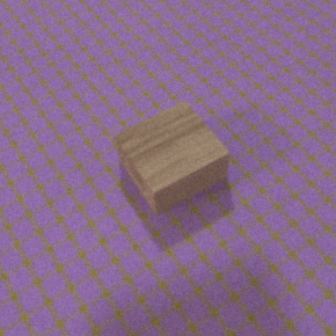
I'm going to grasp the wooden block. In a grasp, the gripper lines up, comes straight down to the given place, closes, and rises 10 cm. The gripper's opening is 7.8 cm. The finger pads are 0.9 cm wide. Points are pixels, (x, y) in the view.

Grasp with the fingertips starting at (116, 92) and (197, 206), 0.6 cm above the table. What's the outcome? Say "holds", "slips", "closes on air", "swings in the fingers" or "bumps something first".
holds
